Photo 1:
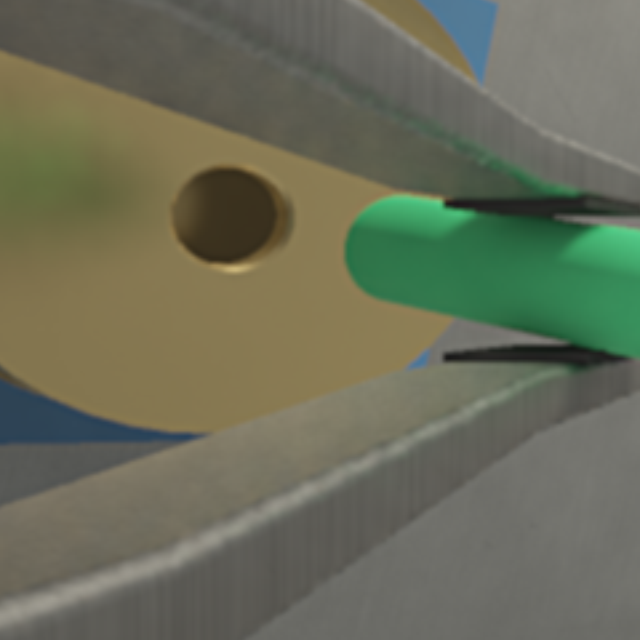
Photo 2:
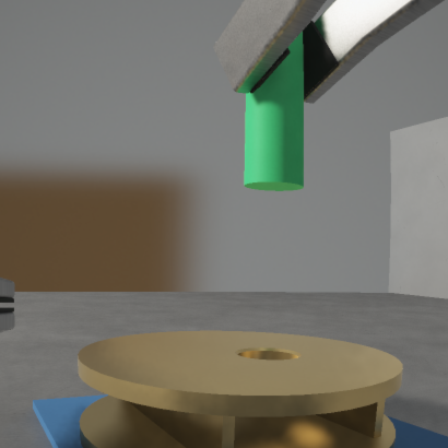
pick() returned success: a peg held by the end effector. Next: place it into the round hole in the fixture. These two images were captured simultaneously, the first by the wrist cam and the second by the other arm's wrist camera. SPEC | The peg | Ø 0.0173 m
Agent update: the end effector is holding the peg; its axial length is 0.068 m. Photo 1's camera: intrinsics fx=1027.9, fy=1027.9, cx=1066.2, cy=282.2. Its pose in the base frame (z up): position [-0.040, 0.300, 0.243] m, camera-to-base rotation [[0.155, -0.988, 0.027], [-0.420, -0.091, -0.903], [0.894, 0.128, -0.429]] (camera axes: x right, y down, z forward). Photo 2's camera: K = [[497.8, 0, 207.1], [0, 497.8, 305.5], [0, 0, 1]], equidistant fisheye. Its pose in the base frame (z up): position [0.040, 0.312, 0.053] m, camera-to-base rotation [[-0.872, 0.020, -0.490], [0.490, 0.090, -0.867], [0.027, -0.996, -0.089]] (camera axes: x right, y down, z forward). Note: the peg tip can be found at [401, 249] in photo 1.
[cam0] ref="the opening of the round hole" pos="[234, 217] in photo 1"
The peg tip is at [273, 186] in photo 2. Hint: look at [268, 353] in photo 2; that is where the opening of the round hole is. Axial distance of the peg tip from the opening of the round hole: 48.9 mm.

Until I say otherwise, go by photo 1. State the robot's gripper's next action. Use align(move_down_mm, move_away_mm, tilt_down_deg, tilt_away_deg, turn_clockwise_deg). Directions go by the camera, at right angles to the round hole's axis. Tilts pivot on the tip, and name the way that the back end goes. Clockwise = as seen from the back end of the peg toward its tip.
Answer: align(-0.2, 0.0, 0, 0, 0)
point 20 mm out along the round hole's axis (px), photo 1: [298, 229]
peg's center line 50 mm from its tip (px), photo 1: [621, 290]
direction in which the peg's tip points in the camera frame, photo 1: [-0.89, -0.13, 0.43]
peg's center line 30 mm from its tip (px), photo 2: [274, 90]
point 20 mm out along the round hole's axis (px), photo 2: [270, 285]
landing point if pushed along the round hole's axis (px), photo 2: [268, 353]
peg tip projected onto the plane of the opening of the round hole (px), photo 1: [234, 218]

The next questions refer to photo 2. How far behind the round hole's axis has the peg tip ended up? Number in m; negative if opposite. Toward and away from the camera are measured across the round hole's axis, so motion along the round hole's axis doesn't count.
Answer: 0.0001
